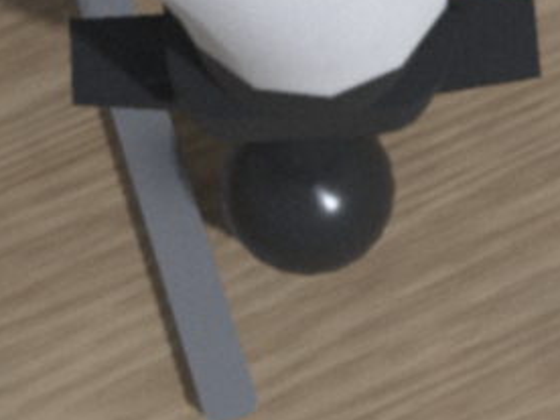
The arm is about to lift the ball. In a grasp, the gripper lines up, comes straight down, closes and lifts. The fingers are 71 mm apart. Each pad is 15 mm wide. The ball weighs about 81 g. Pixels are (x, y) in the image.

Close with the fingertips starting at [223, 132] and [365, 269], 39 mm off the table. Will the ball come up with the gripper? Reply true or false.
true
